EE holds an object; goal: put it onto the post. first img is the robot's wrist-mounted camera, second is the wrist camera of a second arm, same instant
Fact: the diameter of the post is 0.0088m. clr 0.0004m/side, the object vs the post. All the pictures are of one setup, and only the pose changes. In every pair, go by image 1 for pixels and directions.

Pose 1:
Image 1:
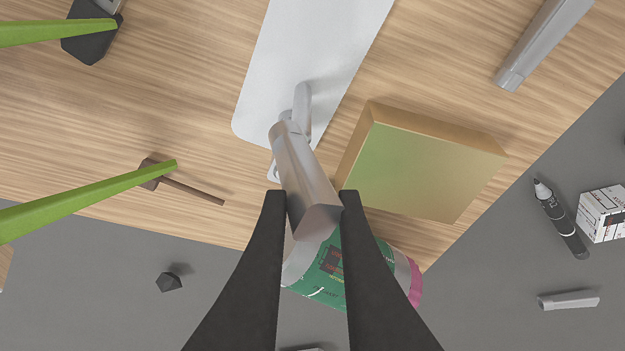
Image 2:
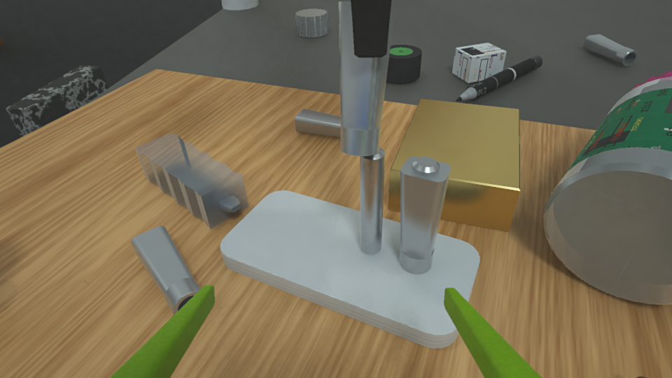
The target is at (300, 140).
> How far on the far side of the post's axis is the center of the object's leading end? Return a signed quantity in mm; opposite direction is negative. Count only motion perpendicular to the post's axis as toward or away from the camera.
-3.9

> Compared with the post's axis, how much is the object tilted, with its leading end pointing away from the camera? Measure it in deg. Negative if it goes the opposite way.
-1
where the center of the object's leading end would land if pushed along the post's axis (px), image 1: (285, 129)
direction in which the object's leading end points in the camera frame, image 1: [-0.27, -0.64, 0.72]
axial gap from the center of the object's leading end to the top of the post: 3.1 mm

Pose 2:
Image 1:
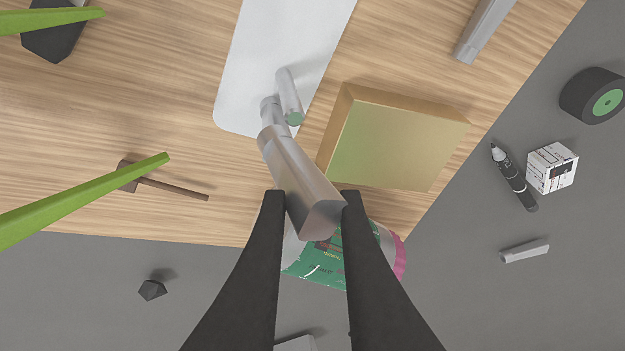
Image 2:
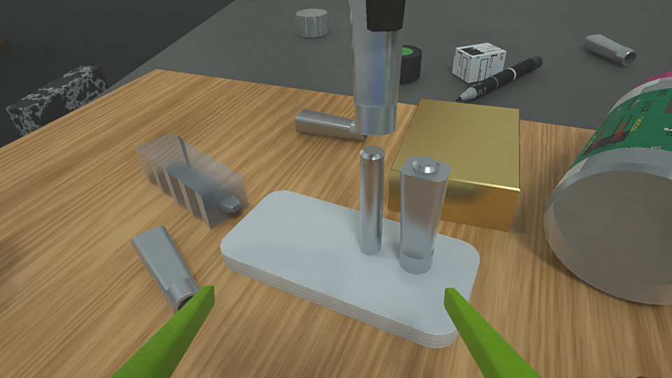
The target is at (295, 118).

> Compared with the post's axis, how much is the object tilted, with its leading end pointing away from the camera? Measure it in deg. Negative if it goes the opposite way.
-2
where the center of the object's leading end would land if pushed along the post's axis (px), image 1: (270, 121)
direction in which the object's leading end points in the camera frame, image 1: [-0.40, -0.58, 0.71]
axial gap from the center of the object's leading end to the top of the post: 13.4 mm

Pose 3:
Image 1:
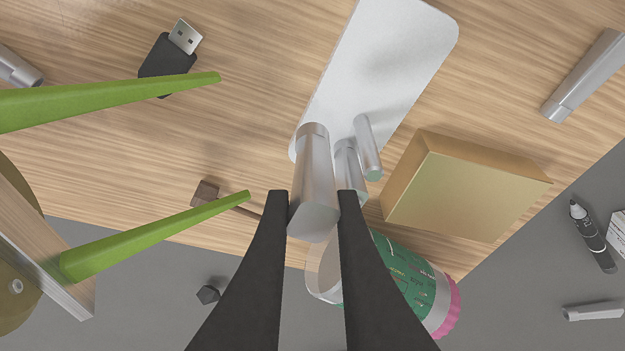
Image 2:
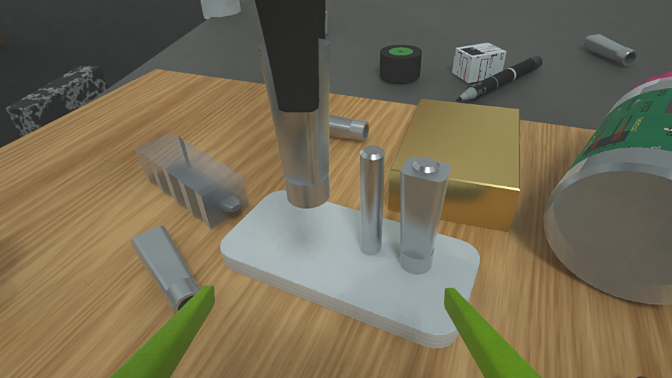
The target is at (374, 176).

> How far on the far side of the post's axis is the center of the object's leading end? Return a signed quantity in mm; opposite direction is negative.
-23.9

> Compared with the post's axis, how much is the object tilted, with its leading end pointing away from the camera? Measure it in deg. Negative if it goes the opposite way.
0
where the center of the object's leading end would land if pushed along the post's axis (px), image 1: (312, 136)
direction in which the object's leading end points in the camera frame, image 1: [0.00, -0.63, 0.78]
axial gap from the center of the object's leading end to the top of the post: 0.2 mm

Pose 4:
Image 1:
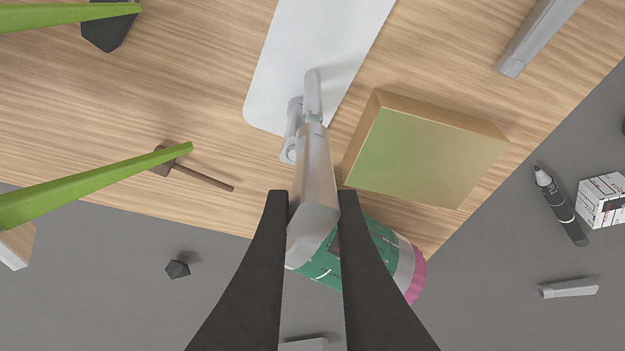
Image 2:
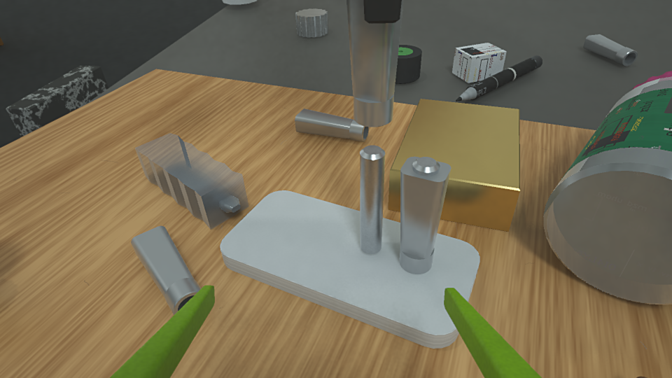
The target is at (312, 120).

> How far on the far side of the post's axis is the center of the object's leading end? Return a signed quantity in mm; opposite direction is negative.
0.0

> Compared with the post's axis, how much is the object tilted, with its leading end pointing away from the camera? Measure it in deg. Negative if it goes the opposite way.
0
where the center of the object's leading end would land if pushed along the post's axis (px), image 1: (312, 120)
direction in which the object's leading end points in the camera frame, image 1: [0.00, -0.63, 0.78]
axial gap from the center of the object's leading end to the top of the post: 12.2 mm

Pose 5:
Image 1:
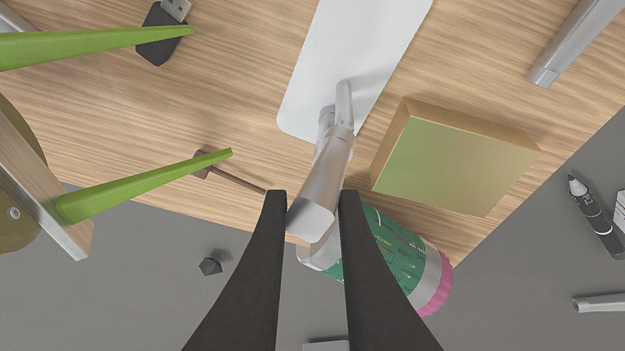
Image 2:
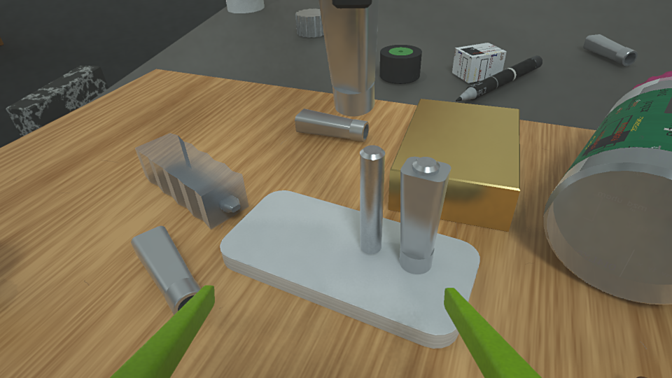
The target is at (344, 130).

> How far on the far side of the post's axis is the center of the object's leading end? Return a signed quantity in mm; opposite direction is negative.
-6.1

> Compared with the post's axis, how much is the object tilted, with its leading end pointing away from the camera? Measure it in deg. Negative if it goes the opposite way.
2
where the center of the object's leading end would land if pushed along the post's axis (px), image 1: (339, 117)
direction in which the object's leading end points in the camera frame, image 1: [0.27, -0.58, 0.77]
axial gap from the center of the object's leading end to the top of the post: 18.1 mm

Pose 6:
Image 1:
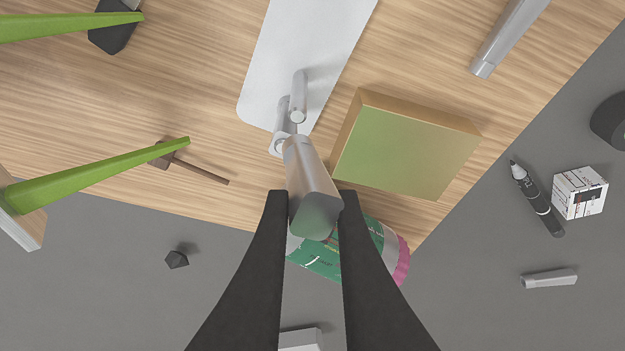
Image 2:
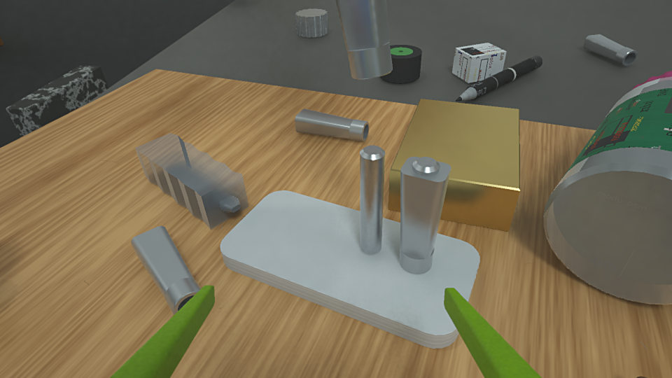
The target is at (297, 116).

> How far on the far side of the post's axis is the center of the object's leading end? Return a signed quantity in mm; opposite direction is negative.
-0.6

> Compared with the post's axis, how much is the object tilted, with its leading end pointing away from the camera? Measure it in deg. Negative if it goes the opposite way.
10
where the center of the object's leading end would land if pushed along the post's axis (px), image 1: (300, 115)
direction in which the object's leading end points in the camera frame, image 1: [-0.15, -0.49, 0.86]
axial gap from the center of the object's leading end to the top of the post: 26.9 mm
